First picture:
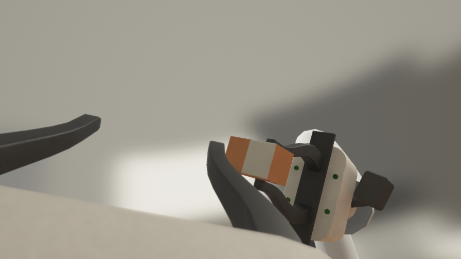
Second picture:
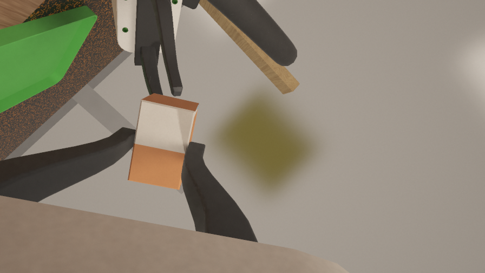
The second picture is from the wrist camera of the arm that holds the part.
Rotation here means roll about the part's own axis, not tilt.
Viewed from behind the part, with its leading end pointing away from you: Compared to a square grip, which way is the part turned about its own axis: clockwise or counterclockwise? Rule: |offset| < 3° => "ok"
ok

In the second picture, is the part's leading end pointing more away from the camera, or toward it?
away
